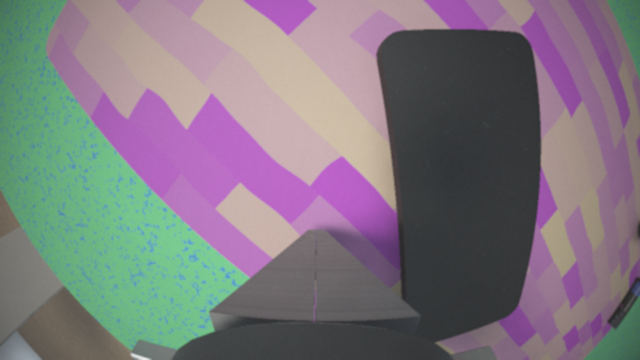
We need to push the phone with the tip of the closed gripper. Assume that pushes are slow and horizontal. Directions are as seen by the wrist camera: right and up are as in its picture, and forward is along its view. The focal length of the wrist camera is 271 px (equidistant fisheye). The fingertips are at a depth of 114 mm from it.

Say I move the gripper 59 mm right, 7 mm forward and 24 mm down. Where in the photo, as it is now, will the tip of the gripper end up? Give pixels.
(434, 285)

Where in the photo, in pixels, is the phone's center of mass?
(475, 209)

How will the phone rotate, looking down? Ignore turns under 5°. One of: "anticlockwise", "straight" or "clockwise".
anticlockwise
